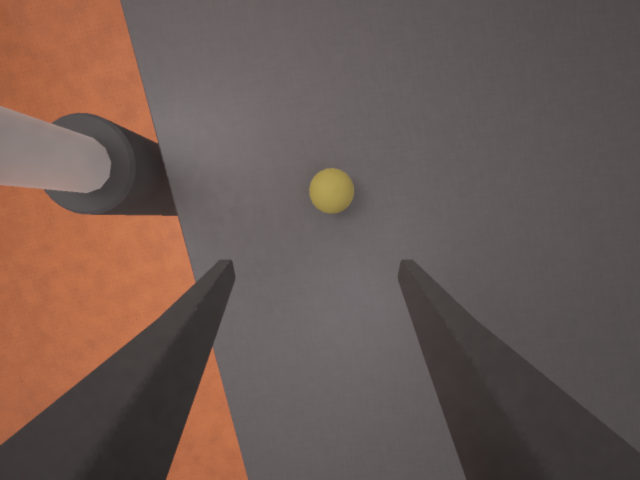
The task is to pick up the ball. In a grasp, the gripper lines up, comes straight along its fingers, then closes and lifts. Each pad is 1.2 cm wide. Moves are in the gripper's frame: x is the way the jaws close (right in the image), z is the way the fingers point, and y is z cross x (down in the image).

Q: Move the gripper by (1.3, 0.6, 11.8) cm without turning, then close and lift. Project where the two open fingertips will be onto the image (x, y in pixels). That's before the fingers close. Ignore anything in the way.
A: (286, 195) and (376, 195)

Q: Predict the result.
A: It's held firmly, and lifts cleanly.

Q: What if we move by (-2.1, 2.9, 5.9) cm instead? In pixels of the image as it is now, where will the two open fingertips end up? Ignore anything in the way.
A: (234, 253) and (343, 253)

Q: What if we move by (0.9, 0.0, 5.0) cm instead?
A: (269, 222) and (391, 223)
